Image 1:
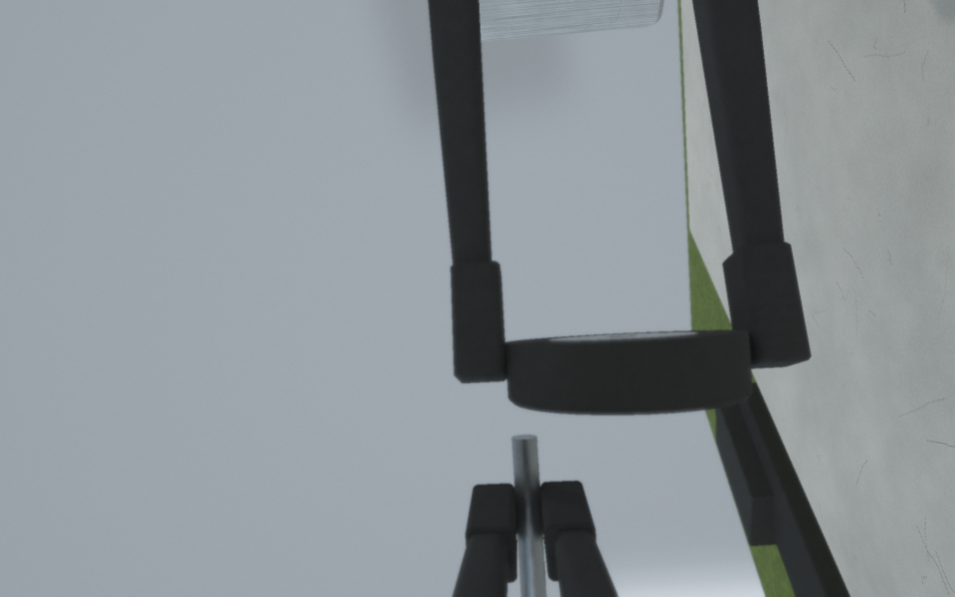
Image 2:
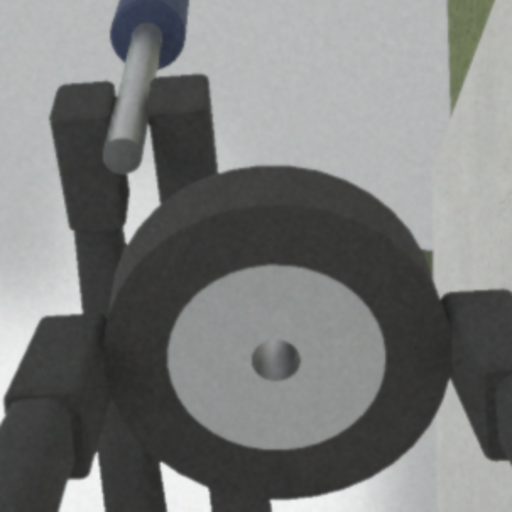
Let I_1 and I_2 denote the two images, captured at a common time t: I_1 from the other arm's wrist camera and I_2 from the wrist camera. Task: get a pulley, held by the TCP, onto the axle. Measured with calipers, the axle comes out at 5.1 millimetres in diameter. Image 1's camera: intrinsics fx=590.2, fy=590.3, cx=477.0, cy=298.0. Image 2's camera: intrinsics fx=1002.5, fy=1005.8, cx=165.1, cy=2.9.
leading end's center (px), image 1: [624, 397]
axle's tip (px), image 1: [524, 436]
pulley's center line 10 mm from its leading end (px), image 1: [621, 337]
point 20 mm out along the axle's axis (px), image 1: [518, 335]
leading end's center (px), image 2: [271, 307]
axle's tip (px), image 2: [122, 156]
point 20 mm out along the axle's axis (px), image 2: [105, 238]
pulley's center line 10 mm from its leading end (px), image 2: [275, 359]
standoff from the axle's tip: 9.2 mm
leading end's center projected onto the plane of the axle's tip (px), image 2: [267, 265]
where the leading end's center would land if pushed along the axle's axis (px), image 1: [628, 452]

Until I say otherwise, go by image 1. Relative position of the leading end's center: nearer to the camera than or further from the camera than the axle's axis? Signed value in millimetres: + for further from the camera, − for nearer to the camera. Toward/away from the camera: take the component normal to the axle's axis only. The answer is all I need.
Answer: -15.8

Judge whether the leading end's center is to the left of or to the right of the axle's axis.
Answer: right

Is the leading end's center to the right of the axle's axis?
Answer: yes

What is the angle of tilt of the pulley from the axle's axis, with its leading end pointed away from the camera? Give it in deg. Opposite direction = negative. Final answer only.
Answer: 0

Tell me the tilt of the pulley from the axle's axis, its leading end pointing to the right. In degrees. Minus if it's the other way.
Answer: 0

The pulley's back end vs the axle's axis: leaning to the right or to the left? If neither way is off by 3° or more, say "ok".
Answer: ok

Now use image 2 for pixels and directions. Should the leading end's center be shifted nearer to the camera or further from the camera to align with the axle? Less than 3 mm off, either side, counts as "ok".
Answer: nearer

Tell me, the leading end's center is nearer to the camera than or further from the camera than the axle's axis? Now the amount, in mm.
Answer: further, 14.7 mm
